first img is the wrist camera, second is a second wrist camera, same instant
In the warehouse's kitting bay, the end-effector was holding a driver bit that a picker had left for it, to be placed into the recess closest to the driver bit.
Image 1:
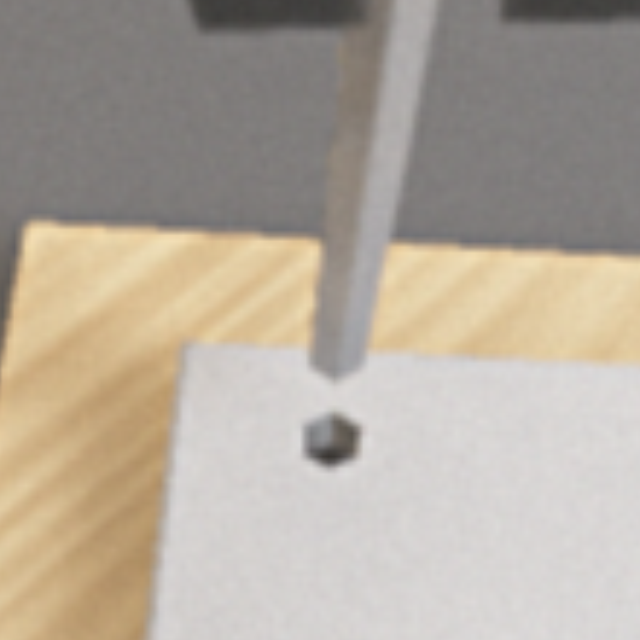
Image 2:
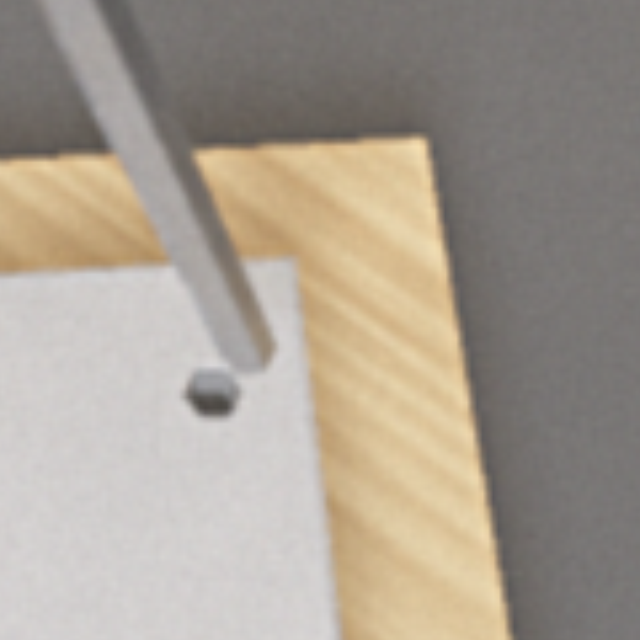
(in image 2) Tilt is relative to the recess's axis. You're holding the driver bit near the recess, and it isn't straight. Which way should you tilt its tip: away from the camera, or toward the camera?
toward
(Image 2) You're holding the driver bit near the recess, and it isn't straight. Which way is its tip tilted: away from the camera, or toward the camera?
away
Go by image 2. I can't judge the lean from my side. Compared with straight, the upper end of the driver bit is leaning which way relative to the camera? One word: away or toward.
toward
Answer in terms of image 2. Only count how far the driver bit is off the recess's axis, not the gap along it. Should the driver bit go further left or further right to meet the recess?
left
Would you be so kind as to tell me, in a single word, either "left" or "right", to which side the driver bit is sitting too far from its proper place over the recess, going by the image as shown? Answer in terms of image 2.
right
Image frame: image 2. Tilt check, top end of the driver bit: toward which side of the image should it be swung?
Right
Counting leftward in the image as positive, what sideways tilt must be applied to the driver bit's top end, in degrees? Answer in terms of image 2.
-12°
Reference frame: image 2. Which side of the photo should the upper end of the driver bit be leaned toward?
The right.
